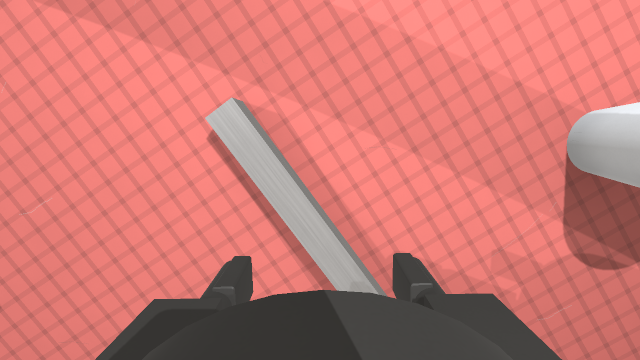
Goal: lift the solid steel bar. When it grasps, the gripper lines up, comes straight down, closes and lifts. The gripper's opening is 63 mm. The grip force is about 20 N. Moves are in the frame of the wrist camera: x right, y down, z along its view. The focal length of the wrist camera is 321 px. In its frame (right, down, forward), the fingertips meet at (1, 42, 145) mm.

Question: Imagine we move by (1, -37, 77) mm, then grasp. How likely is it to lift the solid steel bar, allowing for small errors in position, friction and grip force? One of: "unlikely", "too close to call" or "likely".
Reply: unlikely
